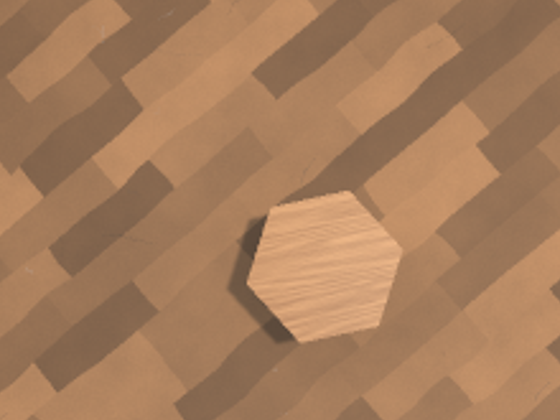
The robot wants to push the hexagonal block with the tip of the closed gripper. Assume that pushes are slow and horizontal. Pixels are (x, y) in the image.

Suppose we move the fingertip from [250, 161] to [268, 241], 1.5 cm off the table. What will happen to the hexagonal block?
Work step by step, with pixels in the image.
In the image, it goes mostly down.
The center of mass is at [321, 269].
The push's line passes left of the center of mass.
Pushing down, left of the center of mass, turns it counterclockwise.
Answer: It slides, and turns counterclockwise by about 15° (seen from above).
